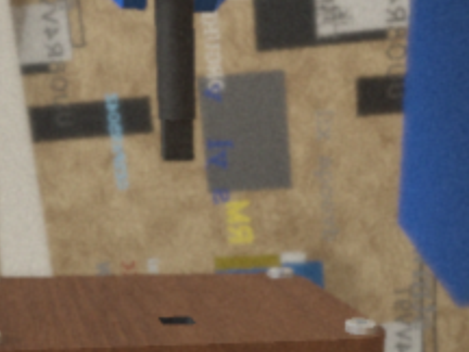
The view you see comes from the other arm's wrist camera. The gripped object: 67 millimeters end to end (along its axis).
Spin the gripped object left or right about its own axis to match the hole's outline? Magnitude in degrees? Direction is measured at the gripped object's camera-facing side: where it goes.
Can't tell exactly from this view: somewhere between 10 degrees left and 22 degrees right. I'd look again from closer, or from another side.
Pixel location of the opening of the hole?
(177, 320)
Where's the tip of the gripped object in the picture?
(177, 160)
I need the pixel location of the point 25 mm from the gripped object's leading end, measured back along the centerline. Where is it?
(174, 11)
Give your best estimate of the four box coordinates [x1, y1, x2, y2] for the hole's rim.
[157, 316, 197, 325]
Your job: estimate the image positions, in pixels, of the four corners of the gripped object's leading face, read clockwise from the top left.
(162, 159), (189, 159), (193, 161), (165, 162)
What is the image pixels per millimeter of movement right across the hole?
5.3
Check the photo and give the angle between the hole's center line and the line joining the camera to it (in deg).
76 degrees
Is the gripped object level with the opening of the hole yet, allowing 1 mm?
No
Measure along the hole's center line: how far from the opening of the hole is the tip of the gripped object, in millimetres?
29.1 mm
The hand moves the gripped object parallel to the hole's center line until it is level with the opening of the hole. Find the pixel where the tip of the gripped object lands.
(176, 317)
